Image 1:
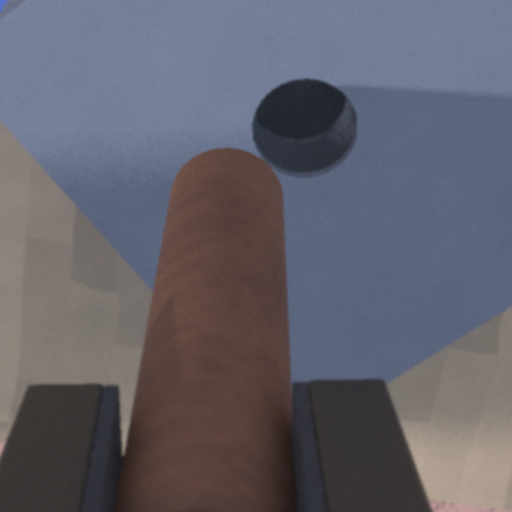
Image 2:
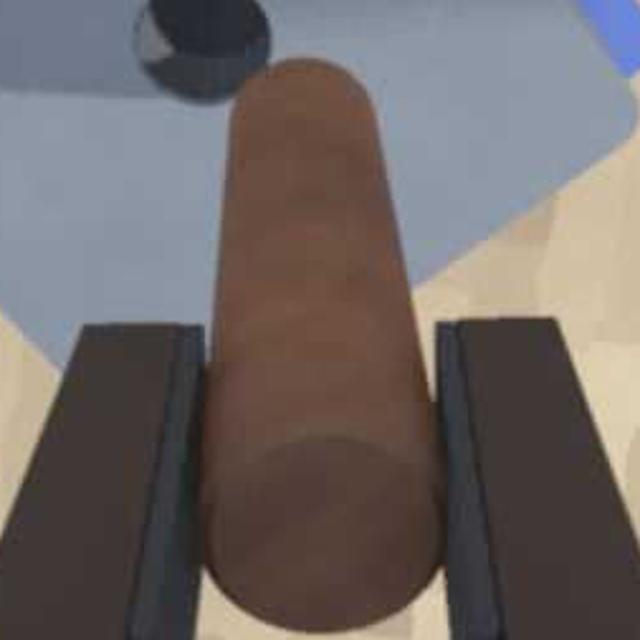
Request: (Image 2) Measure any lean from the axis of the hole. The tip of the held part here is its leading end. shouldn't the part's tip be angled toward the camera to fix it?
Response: yes
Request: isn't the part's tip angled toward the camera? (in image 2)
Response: no
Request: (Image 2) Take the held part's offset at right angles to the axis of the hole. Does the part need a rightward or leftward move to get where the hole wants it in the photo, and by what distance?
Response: Leftward, 16.6 mm
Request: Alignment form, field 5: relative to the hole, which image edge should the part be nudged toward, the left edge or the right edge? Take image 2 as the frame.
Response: Left edge
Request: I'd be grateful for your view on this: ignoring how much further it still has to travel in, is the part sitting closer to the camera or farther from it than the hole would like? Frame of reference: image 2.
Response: closer
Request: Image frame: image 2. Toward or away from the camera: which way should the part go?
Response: Away from the camera
